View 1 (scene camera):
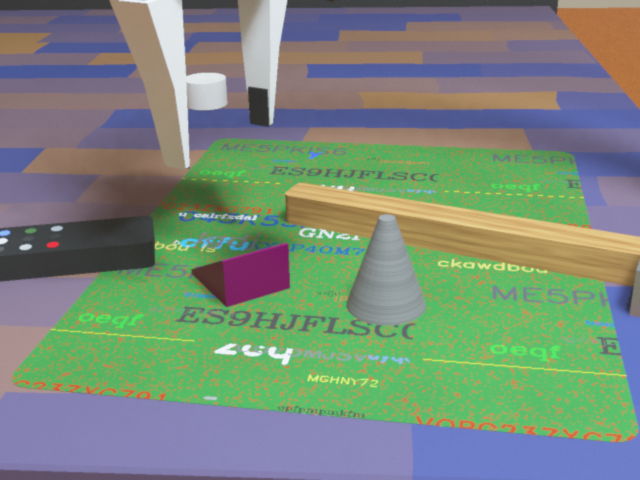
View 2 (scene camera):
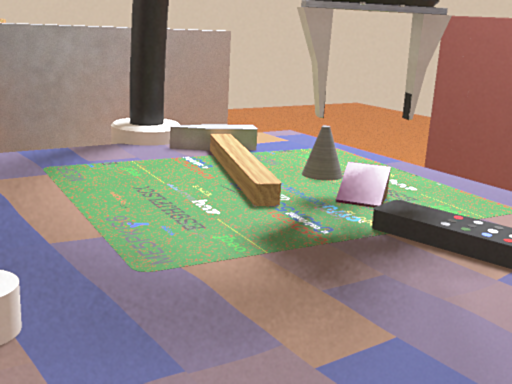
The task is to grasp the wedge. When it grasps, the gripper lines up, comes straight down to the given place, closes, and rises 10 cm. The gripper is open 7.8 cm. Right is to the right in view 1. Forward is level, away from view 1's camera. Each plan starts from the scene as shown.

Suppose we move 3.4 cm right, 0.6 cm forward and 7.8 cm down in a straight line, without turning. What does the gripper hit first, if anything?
The wedge

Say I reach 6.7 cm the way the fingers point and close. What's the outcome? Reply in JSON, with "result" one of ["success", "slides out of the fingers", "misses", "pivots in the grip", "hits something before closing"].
{"result": "slides out of the fingers"}

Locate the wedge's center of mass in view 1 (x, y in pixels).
(244, 270)

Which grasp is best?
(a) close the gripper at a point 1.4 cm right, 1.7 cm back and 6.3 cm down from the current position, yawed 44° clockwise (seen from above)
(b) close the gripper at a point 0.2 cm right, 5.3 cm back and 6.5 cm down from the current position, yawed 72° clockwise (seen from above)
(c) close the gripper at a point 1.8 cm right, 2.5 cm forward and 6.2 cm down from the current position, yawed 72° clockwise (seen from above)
(a)

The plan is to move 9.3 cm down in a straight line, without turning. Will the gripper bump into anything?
Yes
